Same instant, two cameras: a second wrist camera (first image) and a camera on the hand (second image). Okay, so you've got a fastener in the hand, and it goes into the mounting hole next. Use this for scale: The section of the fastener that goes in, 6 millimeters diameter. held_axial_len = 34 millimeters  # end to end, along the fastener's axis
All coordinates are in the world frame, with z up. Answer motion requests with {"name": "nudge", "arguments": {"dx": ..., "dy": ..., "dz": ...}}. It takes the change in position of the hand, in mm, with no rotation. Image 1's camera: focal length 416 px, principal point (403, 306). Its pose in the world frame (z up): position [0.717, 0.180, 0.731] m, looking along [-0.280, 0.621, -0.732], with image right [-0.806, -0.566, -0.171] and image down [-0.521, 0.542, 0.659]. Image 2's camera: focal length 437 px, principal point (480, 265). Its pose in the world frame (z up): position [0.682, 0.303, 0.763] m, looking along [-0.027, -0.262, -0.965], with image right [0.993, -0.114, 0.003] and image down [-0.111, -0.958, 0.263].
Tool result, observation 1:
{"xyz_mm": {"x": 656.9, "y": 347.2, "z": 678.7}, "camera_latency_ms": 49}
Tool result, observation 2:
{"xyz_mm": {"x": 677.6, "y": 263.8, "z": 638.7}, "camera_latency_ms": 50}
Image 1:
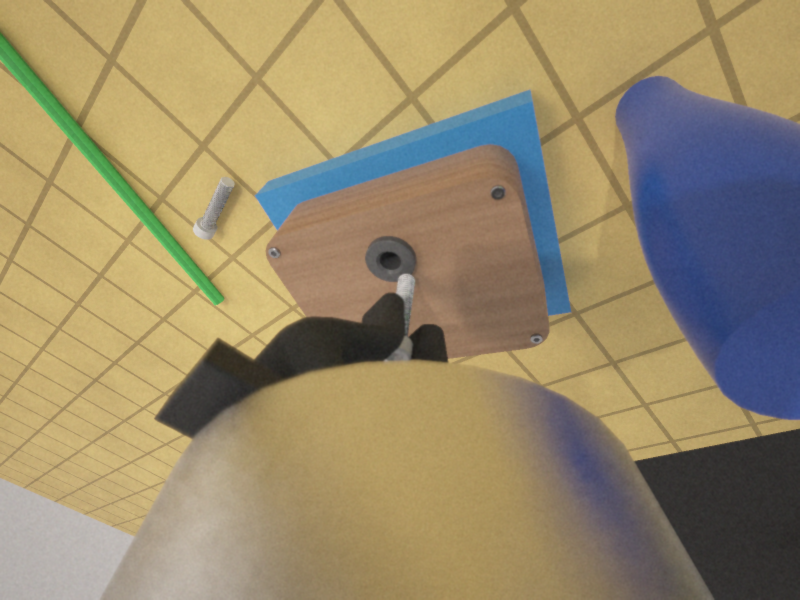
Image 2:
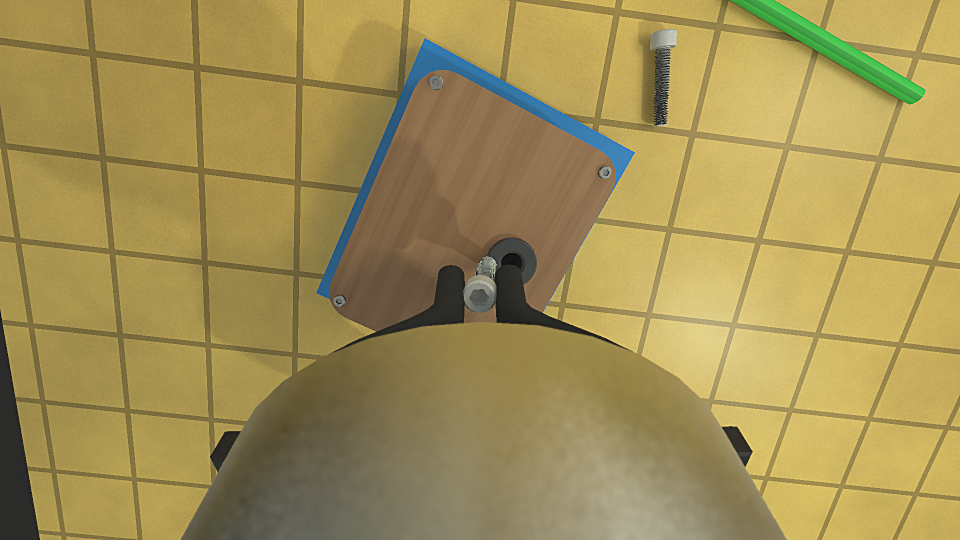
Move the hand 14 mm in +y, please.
{"name": "nudge", "arguments": {"dx": 0.0, "dy": 14.0, "dz": 0.0}}

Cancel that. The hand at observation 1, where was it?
{"x": 656.9, "y": 347.2, "z": 678.7}
